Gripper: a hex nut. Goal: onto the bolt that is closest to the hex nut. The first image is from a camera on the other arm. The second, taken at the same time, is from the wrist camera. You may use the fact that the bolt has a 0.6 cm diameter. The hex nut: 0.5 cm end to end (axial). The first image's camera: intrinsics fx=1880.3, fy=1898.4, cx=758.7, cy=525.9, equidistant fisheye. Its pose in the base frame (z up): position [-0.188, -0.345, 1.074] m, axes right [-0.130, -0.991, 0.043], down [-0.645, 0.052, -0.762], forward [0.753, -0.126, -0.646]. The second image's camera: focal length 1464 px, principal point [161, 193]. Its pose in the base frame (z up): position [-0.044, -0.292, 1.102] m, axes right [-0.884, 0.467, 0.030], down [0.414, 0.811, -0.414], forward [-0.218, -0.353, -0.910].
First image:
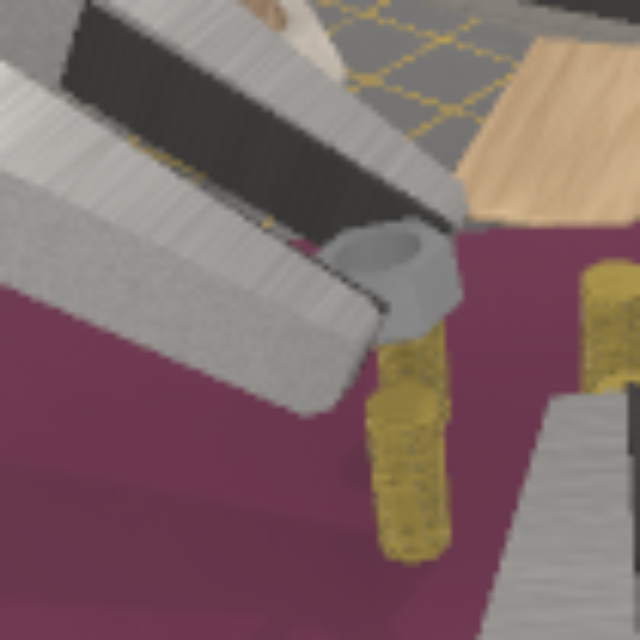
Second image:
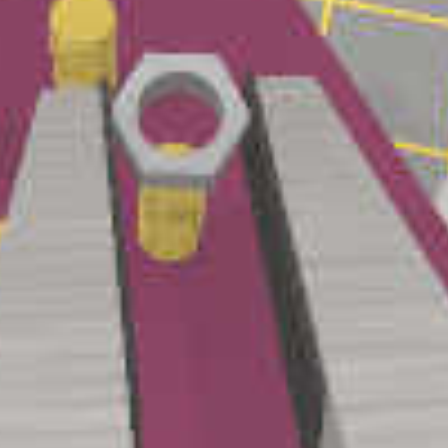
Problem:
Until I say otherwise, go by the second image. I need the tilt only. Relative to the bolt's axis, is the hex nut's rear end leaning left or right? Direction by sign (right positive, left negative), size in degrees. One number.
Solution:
-1
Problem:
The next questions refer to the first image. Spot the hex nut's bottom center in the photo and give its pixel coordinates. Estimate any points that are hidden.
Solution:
[390, 314]
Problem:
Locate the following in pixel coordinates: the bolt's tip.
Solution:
[402, 403]
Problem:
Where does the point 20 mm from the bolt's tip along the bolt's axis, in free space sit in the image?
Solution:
[383, 173]
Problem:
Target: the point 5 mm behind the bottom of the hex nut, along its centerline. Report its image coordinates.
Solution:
[376, 253]
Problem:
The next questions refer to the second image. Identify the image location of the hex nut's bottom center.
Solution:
[178, 132]
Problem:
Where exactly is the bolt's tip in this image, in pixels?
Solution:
[174, 171]
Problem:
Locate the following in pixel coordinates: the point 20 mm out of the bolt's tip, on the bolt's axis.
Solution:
[185, 54]
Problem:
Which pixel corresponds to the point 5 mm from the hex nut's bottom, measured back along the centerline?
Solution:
[179, 113]
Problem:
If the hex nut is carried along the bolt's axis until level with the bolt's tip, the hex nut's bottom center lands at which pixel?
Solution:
[174, 175]
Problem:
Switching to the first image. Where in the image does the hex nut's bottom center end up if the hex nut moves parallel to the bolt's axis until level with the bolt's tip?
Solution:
[398, 402]
